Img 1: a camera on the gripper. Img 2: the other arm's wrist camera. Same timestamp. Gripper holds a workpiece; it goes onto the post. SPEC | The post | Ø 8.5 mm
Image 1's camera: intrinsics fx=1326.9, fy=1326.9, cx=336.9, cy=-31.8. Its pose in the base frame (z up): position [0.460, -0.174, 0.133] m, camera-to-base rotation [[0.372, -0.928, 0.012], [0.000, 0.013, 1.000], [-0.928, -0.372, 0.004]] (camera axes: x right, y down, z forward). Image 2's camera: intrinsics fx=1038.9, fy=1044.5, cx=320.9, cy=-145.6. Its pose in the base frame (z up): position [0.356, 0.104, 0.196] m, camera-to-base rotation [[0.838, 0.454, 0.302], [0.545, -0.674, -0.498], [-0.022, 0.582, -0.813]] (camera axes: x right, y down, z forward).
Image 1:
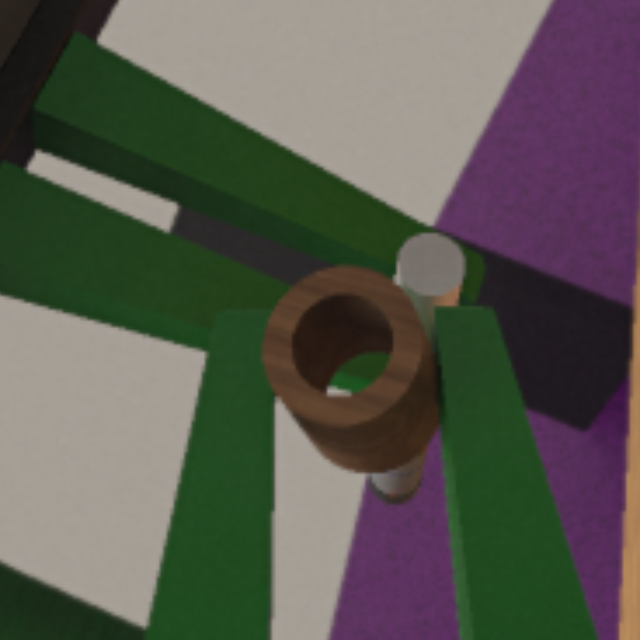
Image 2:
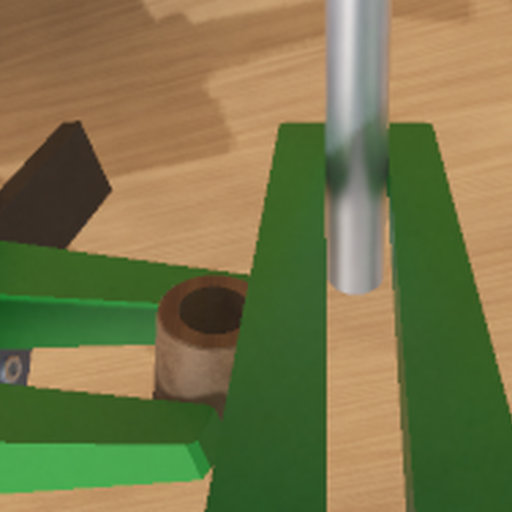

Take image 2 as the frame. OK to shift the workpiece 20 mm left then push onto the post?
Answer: No. That move goes the wrong way. Swing the workpiece's tail end 5° right and 10° farther from the camera, pivoting on its leading end. Move the workpiece 20 mm right. Then guide it straight on.
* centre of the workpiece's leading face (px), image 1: (372, 398)
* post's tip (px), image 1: (431, 264)
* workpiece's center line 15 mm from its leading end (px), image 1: (348, 355)
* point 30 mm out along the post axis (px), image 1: (450, 149)
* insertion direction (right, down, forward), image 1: [-0.01, 0.59, 0.81]
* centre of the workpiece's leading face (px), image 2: (214, 309)
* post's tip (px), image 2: (355, 271)
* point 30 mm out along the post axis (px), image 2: (353, 417)
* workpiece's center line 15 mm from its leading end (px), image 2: (208, 397)
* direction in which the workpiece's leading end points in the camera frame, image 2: [0.08, -0.97, -0.23]
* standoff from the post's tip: 6 mm
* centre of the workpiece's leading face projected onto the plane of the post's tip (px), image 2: (212, 278)
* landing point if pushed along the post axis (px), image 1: (370, 415)

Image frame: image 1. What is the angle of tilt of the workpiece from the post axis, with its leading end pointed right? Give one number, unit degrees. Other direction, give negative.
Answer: 11
